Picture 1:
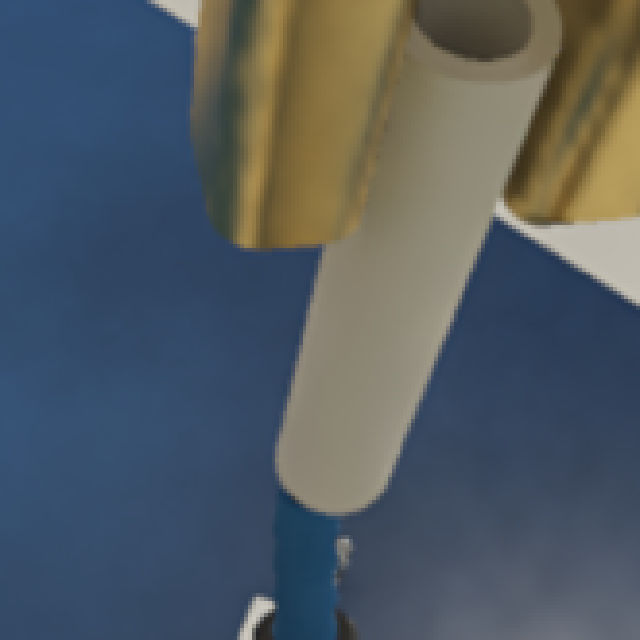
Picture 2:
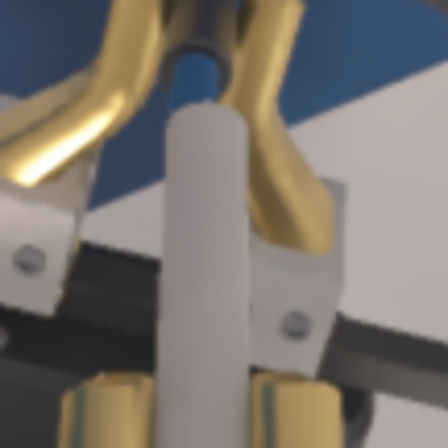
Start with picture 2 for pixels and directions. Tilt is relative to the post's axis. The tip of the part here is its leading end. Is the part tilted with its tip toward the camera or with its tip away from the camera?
It's tilted 26° with its tip toward the camera.
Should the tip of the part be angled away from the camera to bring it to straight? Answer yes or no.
yes
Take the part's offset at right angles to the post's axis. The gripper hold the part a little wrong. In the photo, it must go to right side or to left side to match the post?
Left side
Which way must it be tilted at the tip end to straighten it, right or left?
right
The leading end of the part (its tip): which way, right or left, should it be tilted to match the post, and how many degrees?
Right, 4°
